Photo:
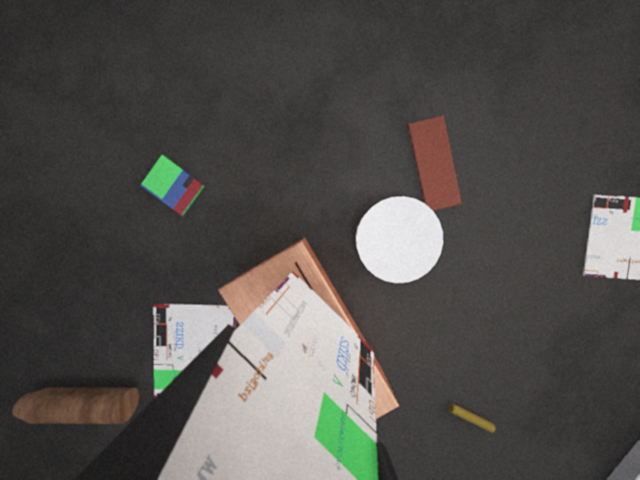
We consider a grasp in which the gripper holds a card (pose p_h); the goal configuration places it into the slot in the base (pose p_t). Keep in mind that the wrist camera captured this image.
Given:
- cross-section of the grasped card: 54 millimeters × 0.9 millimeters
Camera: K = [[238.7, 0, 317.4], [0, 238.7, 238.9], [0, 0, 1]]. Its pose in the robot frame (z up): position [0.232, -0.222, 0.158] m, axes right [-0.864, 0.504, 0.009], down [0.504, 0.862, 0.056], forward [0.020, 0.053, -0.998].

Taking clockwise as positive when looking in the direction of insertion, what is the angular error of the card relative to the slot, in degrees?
-16°

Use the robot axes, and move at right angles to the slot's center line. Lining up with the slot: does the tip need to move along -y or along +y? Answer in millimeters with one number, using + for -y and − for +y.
+1.4

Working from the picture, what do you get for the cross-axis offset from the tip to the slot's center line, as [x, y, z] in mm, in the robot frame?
[4.7, -1.4, 0.0]

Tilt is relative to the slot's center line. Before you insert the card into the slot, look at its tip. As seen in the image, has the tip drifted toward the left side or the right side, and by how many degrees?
The right side, 13 degrees

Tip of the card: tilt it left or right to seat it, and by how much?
Left by 13°

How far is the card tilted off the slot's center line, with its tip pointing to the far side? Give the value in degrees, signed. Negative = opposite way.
-6

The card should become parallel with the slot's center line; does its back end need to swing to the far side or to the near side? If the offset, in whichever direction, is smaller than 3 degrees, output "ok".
near side

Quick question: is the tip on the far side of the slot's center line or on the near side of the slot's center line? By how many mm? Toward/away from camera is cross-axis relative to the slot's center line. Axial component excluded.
near side, 0.6 mm

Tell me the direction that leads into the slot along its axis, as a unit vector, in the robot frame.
[0.00, 0.00, -1.00]
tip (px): (332, 310)
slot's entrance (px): (321, 306)
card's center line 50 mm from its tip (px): (306, 394)
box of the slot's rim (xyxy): [295, 263, 347, 349]
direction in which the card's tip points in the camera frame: [0.20, -0.18, 0.96]
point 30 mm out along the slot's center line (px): (323, 332)
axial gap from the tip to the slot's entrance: 9.1 mm
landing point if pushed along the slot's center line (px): (331, 304)
